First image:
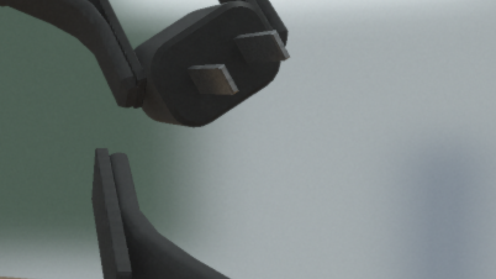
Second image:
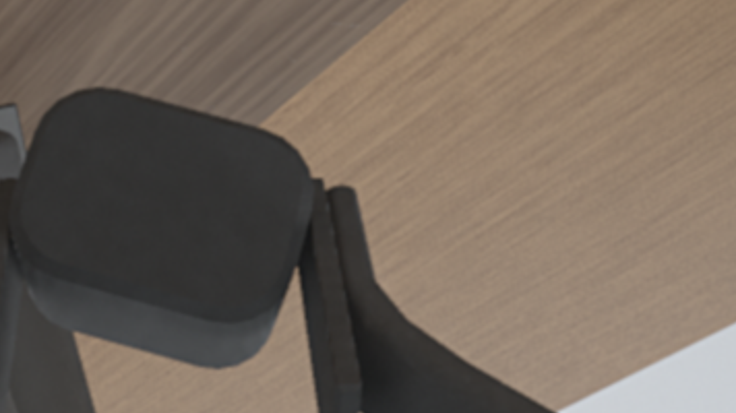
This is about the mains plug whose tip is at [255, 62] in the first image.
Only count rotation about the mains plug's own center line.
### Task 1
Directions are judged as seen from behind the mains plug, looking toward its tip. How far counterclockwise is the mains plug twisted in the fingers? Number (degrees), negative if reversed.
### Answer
-16
